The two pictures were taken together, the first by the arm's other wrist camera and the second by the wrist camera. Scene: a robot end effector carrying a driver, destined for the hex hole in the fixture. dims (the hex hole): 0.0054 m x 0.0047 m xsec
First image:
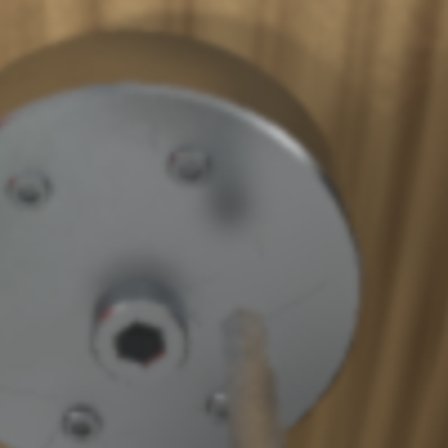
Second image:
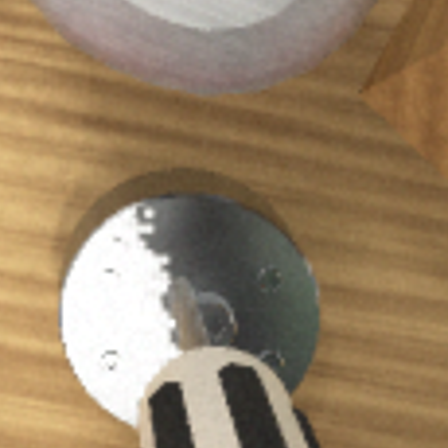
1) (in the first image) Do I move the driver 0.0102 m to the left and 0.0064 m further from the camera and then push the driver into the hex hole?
No. Roll the driver 9° clockwise, as seen from its tail end. Then make that move, and guide it straight in.
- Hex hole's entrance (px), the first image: [140, 344]
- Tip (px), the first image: [243, 325]
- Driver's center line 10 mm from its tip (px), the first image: [250, 382]
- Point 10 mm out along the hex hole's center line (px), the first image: [140, 397]
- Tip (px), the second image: [179, 288]
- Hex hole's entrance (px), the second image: [207, 328]
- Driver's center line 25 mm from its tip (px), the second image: [195, 349]
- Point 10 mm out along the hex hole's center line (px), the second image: [213, 352]
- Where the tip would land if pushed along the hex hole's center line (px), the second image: [175, 271]
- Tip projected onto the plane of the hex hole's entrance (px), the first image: [239, 285]
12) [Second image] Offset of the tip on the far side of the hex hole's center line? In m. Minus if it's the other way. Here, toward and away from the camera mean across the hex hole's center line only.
-0.0117
